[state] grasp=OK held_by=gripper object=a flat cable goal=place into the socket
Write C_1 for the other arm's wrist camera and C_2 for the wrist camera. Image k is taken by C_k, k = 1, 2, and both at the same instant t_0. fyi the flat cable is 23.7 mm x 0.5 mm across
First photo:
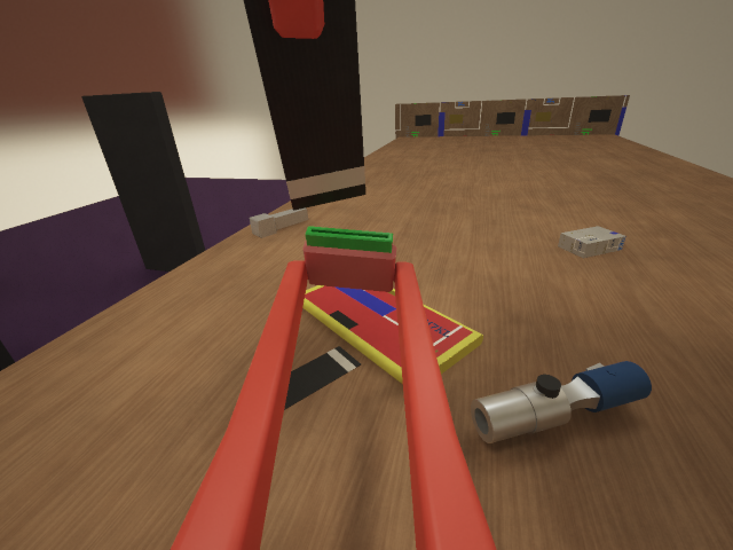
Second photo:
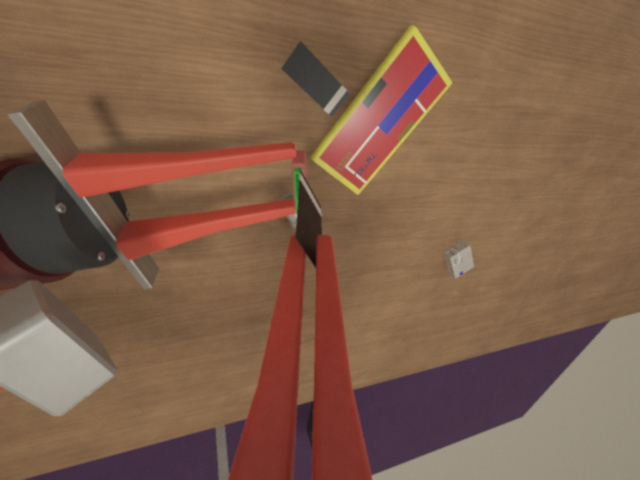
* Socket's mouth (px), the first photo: (349, 233)
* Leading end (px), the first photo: (330, 202)
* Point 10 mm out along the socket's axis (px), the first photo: (347, 206)
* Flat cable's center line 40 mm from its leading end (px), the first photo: (309, 56)
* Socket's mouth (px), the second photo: (298, 194)
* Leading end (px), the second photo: (310, 188)
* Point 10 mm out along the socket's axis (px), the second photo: (297, 204)
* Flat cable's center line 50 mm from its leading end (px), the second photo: (310, 249)
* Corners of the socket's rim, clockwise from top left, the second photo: (296, 174), (298, 174), (300, 212), (298, 212)
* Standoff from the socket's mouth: 5.9 mm
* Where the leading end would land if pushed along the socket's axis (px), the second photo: (311, 183)
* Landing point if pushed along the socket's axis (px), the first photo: (331, 217)
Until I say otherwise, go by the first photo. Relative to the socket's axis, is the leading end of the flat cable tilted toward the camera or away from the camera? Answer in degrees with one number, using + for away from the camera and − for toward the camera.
-2
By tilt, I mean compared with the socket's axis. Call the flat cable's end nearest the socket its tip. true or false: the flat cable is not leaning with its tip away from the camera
true
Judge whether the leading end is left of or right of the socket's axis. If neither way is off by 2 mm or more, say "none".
Left
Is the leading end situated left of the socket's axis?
Yes
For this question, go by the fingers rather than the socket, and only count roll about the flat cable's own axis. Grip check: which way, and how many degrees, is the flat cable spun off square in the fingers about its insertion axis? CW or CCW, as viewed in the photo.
CCW 25°
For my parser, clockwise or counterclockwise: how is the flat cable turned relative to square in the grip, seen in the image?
counterclockwise
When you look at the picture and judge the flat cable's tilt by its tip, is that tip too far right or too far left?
The tip is too far right.
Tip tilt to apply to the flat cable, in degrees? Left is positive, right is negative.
+3°
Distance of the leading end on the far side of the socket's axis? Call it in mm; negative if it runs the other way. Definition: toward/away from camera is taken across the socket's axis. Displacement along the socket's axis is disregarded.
+8.5
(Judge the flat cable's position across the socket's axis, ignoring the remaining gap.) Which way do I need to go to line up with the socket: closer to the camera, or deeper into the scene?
Closer to the camera.
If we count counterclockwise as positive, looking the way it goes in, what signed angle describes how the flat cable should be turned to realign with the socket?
-25°
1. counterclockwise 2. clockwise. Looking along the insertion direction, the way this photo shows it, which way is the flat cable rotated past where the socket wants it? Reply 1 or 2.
1
